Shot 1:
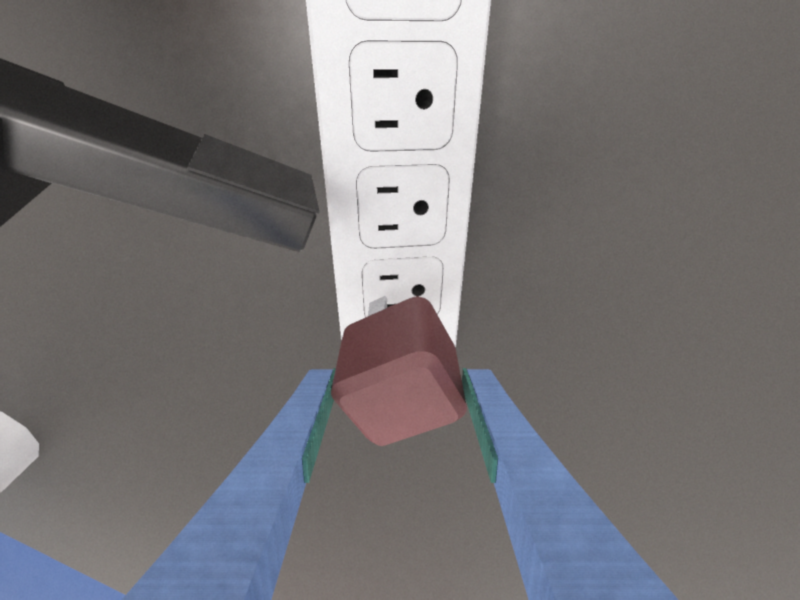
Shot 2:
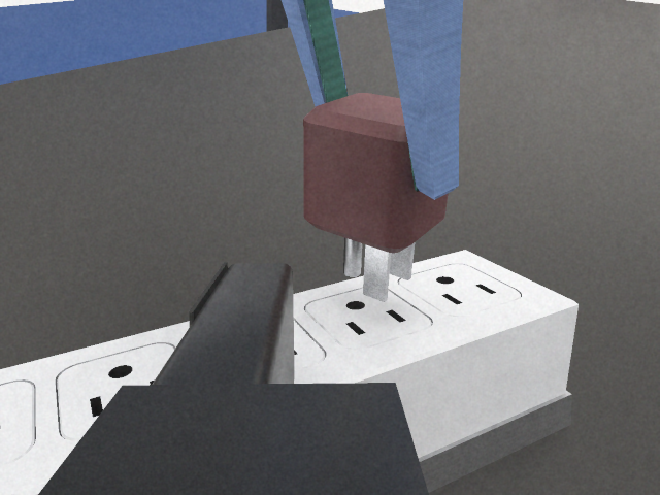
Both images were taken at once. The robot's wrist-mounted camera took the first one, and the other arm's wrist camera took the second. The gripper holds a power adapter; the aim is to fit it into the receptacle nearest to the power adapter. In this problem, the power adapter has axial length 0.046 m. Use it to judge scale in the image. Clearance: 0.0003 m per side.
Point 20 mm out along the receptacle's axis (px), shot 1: (411, 322)
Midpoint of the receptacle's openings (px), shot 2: (366, 314)
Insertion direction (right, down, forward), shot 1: [-0.13, -0.53, 0.84]
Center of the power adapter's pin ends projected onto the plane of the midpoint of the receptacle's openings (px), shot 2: (370, 318)

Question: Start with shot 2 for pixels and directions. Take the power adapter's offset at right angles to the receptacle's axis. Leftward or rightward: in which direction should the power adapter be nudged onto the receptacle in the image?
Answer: Leftward

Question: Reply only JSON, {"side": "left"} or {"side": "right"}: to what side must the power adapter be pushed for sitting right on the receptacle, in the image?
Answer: {"side": "left"}

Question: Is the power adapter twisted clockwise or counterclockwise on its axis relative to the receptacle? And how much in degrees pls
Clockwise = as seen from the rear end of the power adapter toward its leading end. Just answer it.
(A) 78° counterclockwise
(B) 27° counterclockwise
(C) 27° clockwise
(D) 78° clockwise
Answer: B

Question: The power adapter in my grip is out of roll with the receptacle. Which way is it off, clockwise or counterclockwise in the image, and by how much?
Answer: Counterclockwise, by 27°.
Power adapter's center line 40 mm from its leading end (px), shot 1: (400, 392)

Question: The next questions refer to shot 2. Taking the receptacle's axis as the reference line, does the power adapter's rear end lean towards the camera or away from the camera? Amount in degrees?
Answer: Towards, 7°

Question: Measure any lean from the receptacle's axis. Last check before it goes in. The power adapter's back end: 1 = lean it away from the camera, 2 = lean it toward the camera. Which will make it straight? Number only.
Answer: 1
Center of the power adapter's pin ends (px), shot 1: (400, 308)
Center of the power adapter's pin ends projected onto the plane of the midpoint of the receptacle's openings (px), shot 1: (396, 291)
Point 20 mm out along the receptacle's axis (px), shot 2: (365, 246)

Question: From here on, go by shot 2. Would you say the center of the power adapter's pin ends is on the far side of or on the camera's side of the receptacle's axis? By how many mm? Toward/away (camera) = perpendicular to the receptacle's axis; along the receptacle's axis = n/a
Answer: Camera's side, 2 mm
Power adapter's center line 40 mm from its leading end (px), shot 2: (380, 132)

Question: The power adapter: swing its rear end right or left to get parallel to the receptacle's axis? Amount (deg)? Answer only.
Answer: Left, 4°

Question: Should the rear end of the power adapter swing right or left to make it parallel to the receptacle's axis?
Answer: Left
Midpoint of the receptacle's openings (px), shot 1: (403, 291)
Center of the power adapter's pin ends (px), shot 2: (370, 280)
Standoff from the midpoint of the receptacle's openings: 11 mm

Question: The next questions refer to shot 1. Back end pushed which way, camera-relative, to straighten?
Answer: Away from the camera.

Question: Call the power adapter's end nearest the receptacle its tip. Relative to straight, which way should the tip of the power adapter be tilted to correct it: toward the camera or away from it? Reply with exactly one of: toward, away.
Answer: toward
